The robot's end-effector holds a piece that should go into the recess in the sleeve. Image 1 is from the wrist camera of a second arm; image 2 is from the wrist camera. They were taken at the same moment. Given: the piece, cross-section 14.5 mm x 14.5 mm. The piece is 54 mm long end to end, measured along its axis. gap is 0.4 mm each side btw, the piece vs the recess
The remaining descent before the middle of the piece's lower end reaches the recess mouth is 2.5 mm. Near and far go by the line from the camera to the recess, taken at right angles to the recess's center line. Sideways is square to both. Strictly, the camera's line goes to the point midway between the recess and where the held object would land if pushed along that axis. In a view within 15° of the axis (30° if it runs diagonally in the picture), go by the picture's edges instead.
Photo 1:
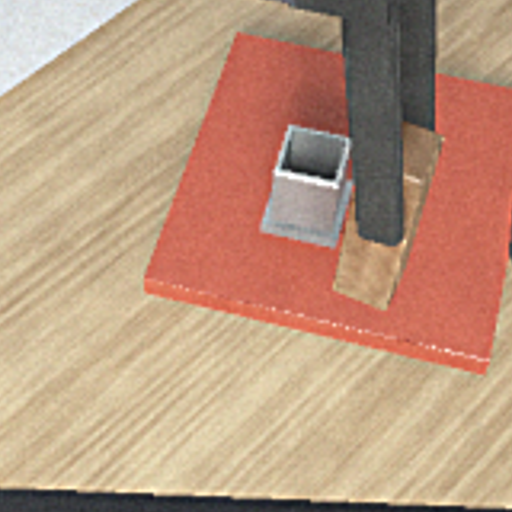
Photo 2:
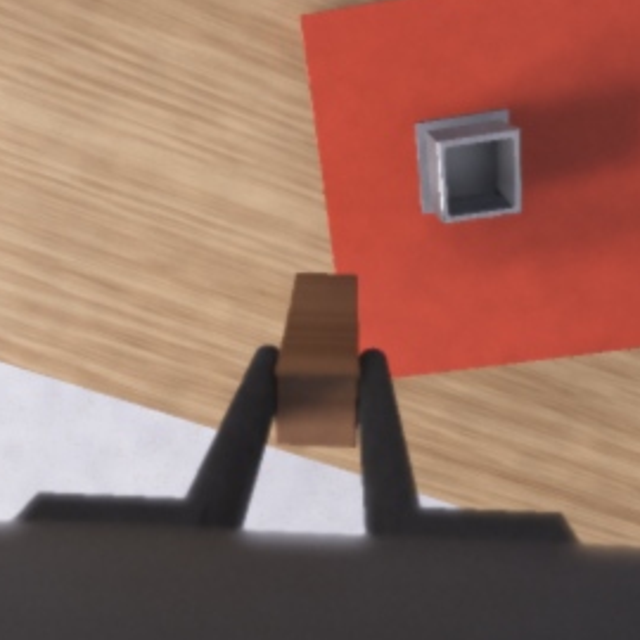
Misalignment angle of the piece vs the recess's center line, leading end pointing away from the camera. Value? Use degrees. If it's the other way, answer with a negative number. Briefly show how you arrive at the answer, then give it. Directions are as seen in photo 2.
If it were straight, the piece would be seen about 19° from end-on
It's seen about 21° from end-on
Its back end leans 21 - 19 = 2° farther from the camera, so its leading end points closer to the camera
=> -2
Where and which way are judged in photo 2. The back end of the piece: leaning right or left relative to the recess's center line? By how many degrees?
2 deg left
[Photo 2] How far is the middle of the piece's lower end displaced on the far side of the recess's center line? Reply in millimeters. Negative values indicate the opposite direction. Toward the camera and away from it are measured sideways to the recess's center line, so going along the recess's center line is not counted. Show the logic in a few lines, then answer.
Photo 2: leading end at [325, 301], recess at [480, 178]
Photo 1: leading end at [369, 279], recess at [313, 154]
Let g be the gap along the axis, d the offset away from photo 2's camera, and s the offset to the right in photo 2
s ≈ -42.4 mm
In photo 2 it looks -8.3 mm out along the axis: 0.26 g + 0.85 d + 0.47 s = -8.3
In photo 1 it looks -29.5 mm out along the axis: 0.65 g + 0.08 d + 0.76 s = -29.5
Solving: g = 2.6 mm, d = 12.9 mm
=> 12.9
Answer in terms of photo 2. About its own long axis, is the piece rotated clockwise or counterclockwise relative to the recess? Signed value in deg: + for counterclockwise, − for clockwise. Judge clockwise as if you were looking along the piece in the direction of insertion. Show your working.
Across its leading end, its midline runs from [297, 300] to [354, 302]
Matched to the recess, that would run from [297, 305] to [353, 298]
So it's rolled about 9° clockwise
=> -9
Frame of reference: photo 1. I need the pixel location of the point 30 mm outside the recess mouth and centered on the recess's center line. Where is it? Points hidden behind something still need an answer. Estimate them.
[322, 78]
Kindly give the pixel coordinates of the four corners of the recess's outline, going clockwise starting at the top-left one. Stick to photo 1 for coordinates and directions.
[293, 128], [347, 140], [334, 181], [279, 169]
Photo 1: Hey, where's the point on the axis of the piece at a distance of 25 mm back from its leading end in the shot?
[383, 223]
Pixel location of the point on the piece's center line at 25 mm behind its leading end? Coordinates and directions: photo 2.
[322, 344]
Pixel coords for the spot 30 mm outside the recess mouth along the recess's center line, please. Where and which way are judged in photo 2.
[511, 205]
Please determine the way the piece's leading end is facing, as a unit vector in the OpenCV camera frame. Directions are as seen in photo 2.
[0.05, -0.48, 0.88]
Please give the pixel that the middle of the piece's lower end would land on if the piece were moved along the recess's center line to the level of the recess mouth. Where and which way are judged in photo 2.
[325, 298]
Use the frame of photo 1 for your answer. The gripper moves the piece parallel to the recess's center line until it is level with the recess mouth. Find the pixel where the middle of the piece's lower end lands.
[367, 284]
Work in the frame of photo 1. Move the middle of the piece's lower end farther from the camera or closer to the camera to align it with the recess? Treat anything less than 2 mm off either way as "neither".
farther
